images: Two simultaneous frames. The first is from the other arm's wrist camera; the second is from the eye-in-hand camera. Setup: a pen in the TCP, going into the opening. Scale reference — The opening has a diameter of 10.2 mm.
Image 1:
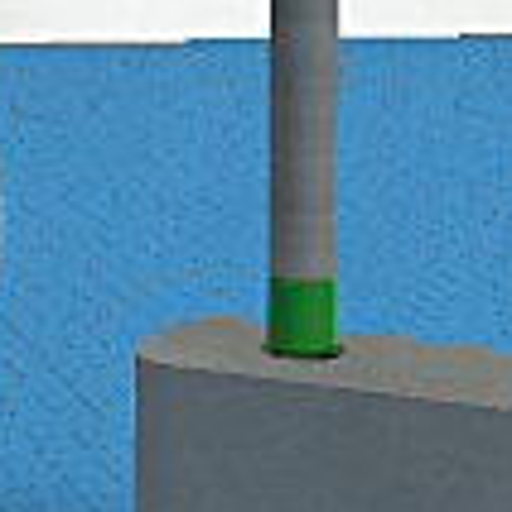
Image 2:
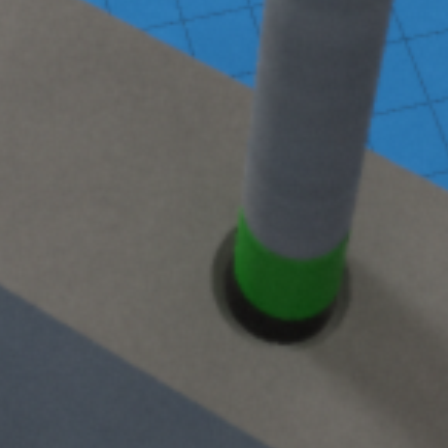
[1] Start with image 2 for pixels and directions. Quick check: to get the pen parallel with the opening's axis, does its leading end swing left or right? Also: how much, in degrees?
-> right, 1 degree
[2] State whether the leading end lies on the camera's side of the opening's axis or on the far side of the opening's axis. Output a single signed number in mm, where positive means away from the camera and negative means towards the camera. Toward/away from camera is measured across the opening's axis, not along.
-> 0.9
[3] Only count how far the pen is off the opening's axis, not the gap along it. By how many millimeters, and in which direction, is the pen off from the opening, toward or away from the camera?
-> 0.9 mm away from the camera
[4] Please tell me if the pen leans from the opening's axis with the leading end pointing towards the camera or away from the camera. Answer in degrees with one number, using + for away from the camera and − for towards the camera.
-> 0
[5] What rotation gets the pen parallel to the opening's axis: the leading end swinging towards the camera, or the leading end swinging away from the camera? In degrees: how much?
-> 0 degrees
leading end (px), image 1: (300, 349)
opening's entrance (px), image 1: (303, 349)
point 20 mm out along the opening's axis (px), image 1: (307, 212)
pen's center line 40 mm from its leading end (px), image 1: (304, 69)
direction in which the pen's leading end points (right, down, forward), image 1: [0.00, 0.98, 0.20]
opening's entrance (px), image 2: (281, 280)
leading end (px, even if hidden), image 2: (287, 270)
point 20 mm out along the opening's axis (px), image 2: (295, 161)
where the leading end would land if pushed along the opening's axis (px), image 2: (287, 271)
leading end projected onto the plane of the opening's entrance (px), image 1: (300, 350)
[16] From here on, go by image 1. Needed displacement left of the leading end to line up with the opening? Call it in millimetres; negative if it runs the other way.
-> -0.4
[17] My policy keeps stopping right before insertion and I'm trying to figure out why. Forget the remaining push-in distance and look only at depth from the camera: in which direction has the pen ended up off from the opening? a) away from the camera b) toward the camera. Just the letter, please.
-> b
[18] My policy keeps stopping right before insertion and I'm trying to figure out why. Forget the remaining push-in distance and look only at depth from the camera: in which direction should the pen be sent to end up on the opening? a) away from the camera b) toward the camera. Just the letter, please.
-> a
